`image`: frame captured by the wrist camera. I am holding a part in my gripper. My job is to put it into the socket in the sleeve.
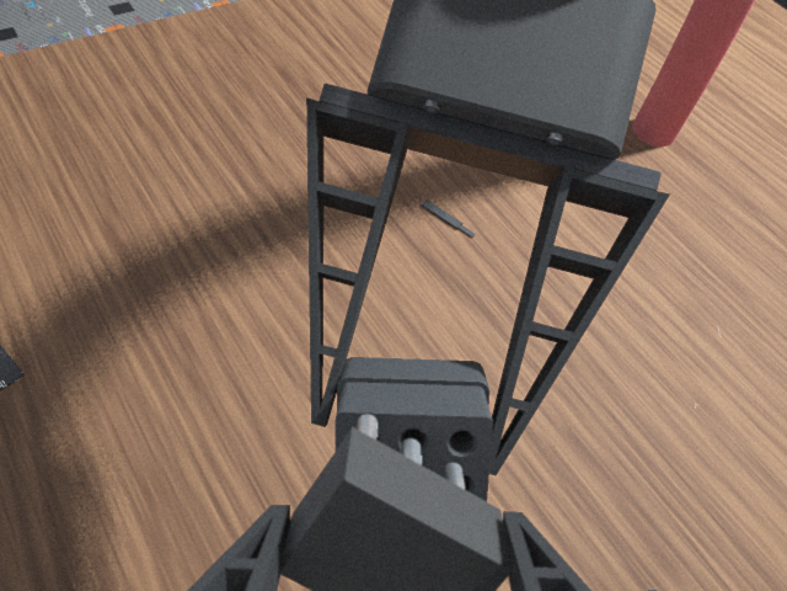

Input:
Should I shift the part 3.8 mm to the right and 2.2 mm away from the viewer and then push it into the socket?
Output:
Not yet. Twist the part 31 degrees anticlockwise, as seen from its rear end. Then make that move, and guide it straight in.

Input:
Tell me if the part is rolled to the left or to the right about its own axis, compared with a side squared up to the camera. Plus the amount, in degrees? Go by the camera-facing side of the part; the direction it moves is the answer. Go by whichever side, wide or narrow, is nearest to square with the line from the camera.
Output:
32 degrees right

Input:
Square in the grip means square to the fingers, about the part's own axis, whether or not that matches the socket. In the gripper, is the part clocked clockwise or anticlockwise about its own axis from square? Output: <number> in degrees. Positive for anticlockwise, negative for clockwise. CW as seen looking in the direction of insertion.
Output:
-31
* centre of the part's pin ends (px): (396, 465)
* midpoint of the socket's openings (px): (412, 463)
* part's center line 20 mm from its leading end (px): (396, 519)
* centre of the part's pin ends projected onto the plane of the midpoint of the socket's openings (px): (397, 455)
